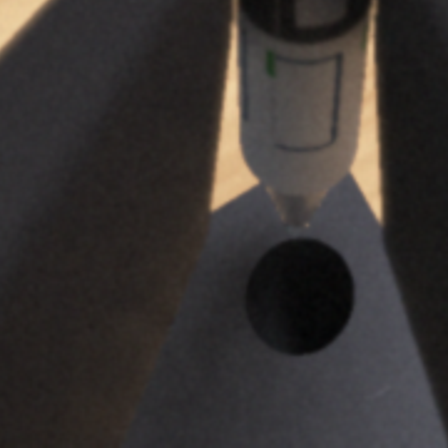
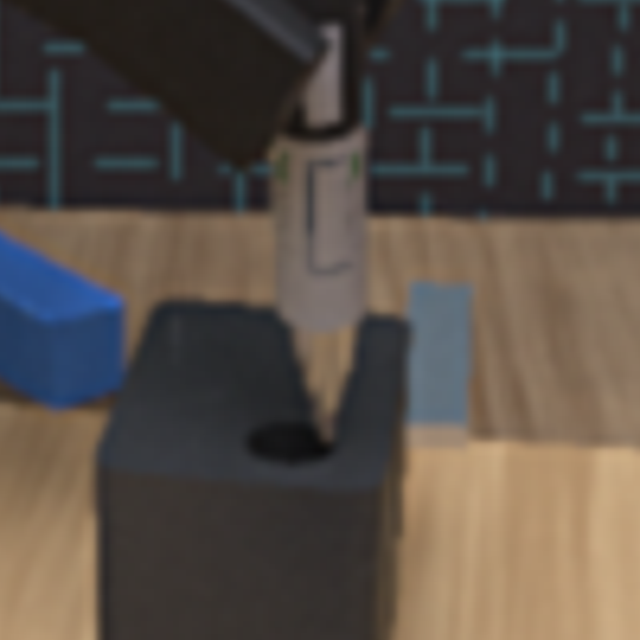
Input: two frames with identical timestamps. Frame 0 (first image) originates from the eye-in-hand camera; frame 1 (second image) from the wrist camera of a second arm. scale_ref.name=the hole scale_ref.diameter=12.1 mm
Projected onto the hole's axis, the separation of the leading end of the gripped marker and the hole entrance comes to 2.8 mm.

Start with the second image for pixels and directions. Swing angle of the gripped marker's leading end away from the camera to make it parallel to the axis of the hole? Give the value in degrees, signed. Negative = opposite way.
-14
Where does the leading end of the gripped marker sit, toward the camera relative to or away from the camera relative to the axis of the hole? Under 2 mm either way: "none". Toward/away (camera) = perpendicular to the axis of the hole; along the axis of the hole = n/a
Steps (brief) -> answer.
The second image: leading end at (327, 437), hole at (291, 443)
The first image: leading end at (295, 233), hole at (299, 295)
Let g be the gap along the axis, d the offset away from the second image's camera, and s the offset to the right in the second image
s ≈ 4.7 mm
In the second image it looks 0.9 mm out along the axis: 0.88 g + 0.48 d = 0.9
In the first image it looks 3.6 mm across the axis (right is positive): -1.0 d + 0.09 s = 3.6
Solving: g = 2.8 mm, d = -3.2 mm
So: toward
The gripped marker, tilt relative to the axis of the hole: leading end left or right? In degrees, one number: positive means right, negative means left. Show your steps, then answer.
Leading end at (327, 437)
50 mm back along its center line: (317, 124)
If it were straight, that would be at (339, 78)
The difference has a component of 20.7 px left
At about 8.32 px/mm, that's 20.7 / 8.32 = 2.5 mm
Its back end leans asin(2.5 / 50) = 3° that way, so its leading end points right
So: +3
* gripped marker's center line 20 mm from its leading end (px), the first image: (298, 151)
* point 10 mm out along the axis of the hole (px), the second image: (292, 376)
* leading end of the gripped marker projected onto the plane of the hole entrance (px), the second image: (326, 456)
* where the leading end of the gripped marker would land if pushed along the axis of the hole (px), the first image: (300, 240)
